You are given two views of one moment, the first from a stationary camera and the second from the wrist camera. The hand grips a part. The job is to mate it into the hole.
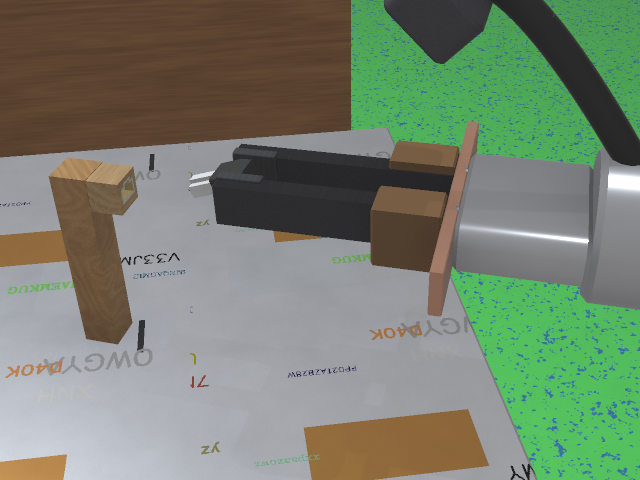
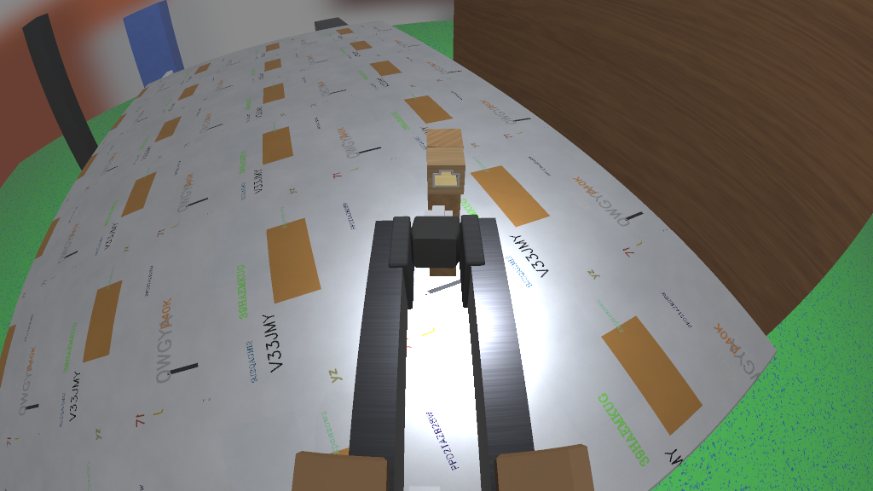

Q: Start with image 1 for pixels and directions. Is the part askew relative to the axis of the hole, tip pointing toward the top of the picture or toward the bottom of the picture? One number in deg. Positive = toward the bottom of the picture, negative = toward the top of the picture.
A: 15.4
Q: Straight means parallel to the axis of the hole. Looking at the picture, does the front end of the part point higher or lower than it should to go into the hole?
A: lower
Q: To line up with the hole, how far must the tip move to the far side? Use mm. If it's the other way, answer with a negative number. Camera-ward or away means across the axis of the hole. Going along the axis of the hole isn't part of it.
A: 10.3
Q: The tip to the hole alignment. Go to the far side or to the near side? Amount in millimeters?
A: far side, 10.3 mm
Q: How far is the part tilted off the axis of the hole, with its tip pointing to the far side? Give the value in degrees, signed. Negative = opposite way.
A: 15.4
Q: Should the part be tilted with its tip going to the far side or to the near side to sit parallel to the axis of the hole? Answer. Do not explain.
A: near side
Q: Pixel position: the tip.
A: (195, 186)
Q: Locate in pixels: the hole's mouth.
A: (127, 191)
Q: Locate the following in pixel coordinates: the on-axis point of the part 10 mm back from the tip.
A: (211, 183)
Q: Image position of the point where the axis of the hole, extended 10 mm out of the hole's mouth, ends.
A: (145, 193)
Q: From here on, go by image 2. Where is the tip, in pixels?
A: (438, 217)
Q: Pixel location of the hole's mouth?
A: (446, 180)
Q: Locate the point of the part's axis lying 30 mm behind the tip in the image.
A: (435, 248)
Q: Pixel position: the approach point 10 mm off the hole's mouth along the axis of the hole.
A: (446, 191)
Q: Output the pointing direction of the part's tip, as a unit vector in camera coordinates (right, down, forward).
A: [0.05, -0.43, 0.90]
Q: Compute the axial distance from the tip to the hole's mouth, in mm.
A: 41.8 mm
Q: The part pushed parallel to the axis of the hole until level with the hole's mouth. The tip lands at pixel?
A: (436, 162)
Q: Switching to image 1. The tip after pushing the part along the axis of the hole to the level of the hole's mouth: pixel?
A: (120, 177)
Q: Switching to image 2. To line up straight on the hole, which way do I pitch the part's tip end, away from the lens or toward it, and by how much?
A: Toward the lens, 21.5°
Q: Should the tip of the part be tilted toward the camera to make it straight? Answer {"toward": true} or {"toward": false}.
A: {"toward": true}
